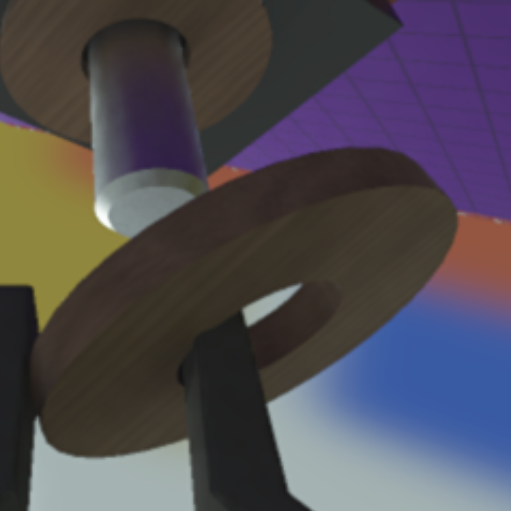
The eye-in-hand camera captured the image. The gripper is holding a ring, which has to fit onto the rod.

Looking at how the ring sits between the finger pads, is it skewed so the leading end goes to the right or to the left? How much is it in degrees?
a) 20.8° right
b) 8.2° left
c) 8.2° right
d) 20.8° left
d
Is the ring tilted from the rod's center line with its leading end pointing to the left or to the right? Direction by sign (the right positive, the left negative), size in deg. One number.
-17.6
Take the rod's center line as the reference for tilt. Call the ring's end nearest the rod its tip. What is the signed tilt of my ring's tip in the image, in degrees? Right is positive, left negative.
-17.6°
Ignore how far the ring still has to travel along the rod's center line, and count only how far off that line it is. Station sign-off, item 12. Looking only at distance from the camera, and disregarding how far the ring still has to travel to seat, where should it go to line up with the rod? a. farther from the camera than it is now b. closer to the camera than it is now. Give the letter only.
a
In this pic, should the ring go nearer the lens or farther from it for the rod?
Farther
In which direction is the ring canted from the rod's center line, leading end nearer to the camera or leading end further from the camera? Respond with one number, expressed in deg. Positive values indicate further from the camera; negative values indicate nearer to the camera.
-3.4
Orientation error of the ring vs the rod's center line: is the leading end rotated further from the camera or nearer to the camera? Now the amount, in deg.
3.4° nearer
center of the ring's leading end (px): [238, 295]
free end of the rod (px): [154, 214]
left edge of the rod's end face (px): [108, 220]
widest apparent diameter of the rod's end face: 94 px
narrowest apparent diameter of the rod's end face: 53 px
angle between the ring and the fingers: 20.8°
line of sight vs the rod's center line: 57.4°
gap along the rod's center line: 21.0 mm
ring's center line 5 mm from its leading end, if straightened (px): [246, 333]
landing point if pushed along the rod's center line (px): [211, 166]
